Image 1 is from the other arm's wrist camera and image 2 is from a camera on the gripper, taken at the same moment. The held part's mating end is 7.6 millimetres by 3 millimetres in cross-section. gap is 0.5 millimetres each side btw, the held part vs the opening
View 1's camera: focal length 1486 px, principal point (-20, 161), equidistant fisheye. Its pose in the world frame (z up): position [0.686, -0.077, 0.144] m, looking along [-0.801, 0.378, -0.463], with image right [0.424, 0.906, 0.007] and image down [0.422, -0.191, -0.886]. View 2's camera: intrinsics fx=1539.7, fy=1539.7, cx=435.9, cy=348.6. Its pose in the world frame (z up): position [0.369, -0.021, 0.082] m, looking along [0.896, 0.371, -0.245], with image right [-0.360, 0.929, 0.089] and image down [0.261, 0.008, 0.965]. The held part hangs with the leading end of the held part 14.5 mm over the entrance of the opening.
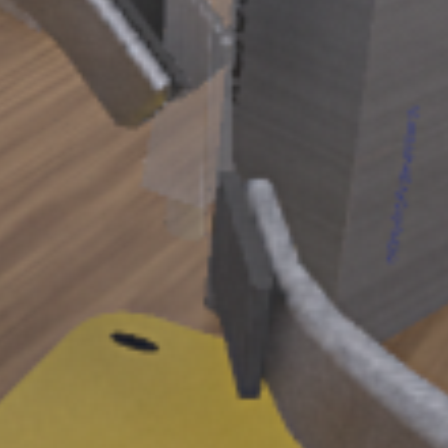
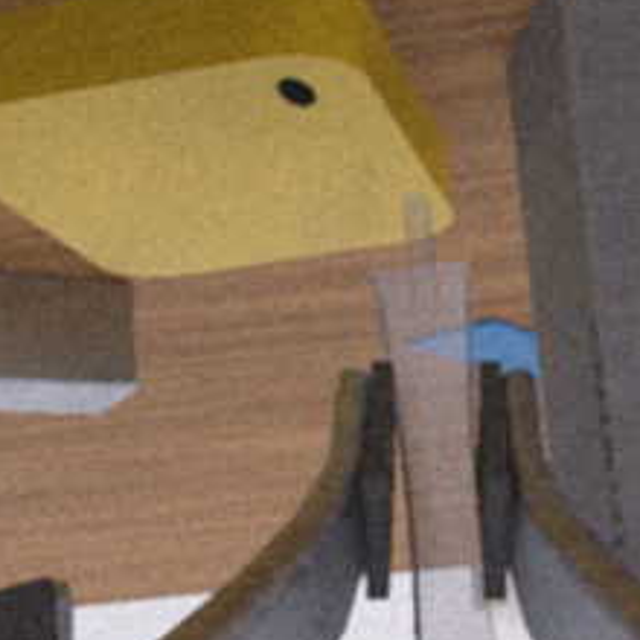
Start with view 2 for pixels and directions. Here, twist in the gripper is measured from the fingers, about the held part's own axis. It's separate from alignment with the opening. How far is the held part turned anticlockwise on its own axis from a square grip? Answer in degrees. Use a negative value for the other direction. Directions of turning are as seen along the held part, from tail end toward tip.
5
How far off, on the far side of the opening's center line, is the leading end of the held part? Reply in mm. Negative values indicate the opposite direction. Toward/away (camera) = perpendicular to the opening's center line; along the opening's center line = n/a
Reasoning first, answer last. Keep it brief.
View 2: tip at (416, 203), opening at (296, 92)
View 1: tip at (183, 234), opening at (134, 342)
Let g be the gap along the axis, d the offset away from view 2's camera, and s the offset to the right in view 2
s ≈ 12.1 mm
In view 2 it looks 12.6 mm out along the axis: 0.91 g + 0.41 d - 0.02 s = 12.6
In view 1 it looks 6.6 mm across the axis (right is positive): 0.79 d + 0.61 s = 6.6
Solving: g = 14.6 mm, d = -1.0 mm
=> -1.0
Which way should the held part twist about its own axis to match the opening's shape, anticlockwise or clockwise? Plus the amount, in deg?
anticlockwise, 7 degrees
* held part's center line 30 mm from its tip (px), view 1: (197, 61)
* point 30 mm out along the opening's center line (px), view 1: (146, 175)
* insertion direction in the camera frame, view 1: [-0.01, 0.89, 0.46]
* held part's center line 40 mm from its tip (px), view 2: (449, 569)
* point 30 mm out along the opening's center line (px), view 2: (315, 352)
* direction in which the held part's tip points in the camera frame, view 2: [-0.09, -0.97, 0.25]
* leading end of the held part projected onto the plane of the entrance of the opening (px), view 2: (405, 80)
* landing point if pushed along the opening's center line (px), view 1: (176, 310)
